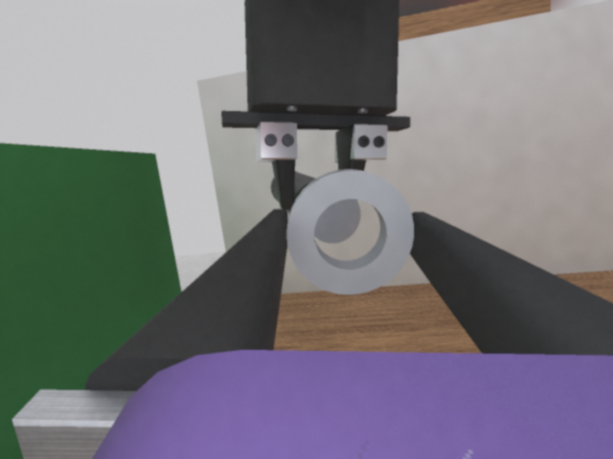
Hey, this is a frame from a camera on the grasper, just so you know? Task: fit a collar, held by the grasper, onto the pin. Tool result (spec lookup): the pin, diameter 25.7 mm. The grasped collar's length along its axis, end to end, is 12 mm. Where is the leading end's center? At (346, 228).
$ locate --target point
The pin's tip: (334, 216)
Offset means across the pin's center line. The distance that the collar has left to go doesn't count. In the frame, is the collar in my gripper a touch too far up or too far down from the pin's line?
down

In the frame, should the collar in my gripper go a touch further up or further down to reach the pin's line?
up

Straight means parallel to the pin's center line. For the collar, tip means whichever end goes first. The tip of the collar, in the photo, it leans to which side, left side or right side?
right

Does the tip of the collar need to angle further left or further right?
Further left
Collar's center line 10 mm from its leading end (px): (349, 233)
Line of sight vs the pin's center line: 20°
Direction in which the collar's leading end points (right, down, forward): [-0.01, -0.21, 0.98]
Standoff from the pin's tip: 17 mm
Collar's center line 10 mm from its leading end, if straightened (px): (354, 233)
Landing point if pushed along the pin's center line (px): (334, 220)
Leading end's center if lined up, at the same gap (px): (346, 223)
